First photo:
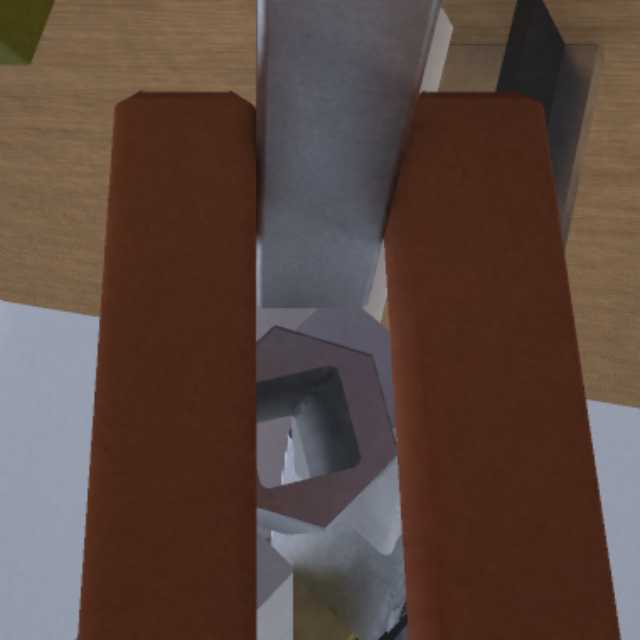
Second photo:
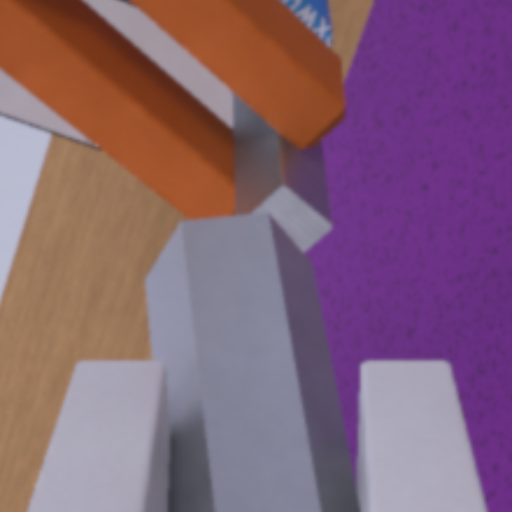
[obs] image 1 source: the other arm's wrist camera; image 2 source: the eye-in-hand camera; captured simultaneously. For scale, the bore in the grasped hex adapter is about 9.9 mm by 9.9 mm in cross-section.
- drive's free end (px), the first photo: (310, 255)
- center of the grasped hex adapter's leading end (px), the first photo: (299, 425)
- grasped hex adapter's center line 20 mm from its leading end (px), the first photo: (283, 442)
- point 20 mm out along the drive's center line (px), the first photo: (301, 334)
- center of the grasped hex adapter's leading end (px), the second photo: (228, 269)
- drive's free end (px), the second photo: (284, 228)
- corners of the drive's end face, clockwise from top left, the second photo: (233, 229), (283, 184), (334, 226), (284, 269)
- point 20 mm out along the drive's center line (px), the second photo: (290, 322)
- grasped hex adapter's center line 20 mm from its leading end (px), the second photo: (247, 398)
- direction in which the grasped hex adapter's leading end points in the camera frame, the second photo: [-0.14, -0.81, 0.57]
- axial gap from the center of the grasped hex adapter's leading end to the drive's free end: 18 mm
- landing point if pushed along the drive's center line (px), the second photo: (227, 186)
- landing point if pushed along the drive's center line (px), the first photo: (308, 366)

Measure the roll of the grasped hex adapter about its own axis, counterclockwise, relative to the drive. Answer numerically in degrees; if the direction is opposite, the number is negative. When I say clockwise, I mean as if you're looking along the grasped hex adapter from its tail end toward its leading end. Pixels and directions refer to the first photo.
-14

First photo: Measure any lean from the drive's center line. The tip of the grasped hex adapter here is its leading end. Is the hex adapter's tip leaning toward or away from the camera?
It's leaning toward the camera.

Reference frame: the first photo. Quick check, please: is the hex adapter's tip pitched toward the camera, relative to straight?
Yes

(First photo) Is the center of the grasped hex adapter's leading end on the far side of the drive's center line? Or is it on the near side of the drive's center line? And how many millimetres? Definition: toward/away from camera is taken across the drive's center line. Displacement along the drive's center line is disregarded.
10 mm to the near side

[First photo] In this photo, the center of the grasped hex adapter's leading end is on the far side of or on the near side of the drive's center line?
near side

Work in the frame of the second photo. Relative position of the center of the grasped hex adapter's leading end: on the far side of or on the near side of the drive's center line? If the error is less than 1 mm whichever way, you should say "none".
near side

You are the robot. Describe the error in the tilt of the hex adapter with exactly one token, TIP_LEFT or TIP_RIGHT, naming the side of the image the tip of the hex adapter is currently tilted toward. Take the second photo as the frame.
TIP_LEFT

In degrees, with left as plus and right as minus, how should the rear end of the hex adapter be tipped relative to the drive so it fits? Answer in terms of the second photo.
+5°

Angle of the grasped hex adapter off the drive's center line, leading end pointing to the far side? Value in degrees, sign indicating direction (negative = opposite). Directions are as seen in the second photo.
-9
